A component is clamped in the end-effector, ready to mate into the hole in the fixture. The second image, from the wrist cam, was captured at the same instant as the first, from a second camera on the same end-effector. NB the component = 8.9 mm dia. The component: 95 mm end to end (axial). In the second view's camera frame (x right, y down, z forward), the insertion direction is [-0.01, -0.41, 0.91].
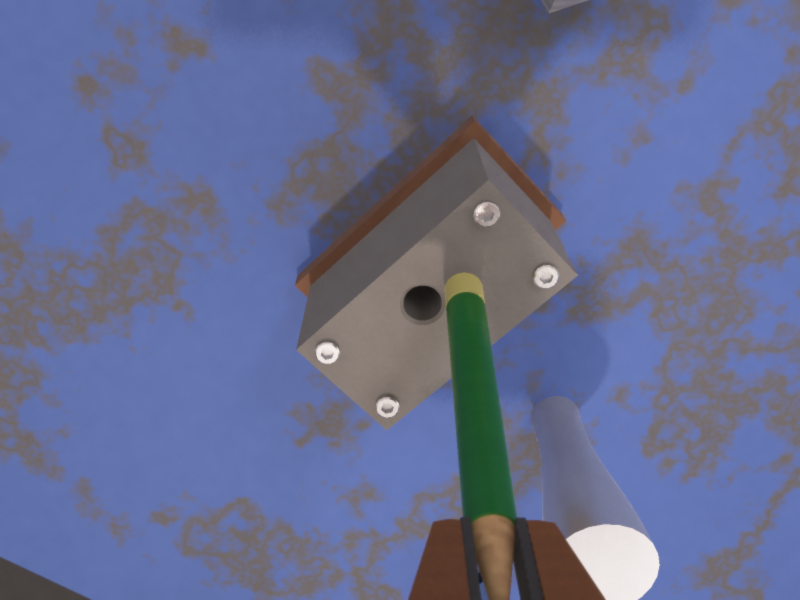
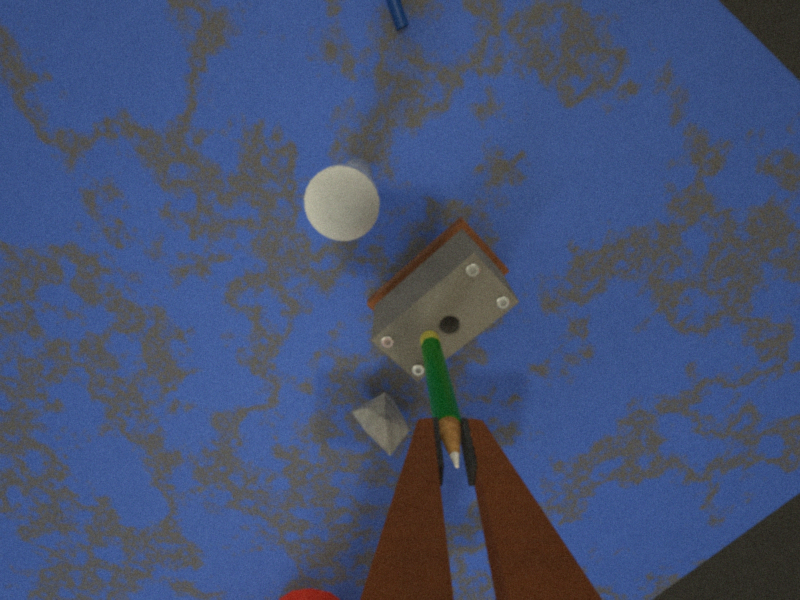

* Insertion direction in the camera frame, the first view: [-0.01, -0.41, 0.91]
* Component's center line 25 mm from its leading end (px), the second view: [434, 360]
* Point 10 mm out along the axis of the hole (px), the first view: [424, 322]
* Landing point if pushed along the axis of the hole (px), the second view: [429, 336]
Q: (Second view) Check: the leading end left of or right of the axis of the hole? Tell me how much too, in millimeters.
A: 10.3 mm left
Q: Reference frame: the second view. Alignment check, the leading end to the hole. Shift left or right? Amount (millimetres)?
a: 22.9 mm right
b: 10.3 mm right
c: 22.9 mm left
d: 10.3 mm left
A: b
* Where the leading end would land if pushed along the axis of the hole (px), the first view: [462, 283]
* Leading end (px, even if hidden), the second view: [429, 338]
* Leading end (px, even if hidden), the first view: [463, 286]
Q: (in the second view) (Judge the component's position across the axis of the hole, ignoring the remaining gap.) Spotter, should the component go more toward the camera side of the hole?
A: Yes
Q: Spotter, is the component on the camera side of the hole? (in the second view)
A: No
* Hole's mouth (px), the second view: [449, 325]
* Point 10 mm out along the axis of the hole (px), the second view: [452, 336]
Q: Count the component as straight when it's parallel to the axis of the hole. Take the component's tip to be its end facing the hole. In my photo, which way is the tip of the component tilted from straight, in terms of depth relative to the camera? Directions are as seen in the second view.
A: Away from the camera
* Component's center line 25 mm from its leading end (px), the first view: [470, 348]
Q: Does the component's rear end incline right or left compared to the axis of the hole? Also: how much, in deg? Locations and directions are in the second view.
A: 2 degrees right
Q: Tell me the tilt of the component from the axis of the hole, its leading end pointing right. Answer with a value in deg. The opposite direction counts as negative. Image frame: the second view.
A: -2
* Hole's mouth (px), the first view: [422, 304]
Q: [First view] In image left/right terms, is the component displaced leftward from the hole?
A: No
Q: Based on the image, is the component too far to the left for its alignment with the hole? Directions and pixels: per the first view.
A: No
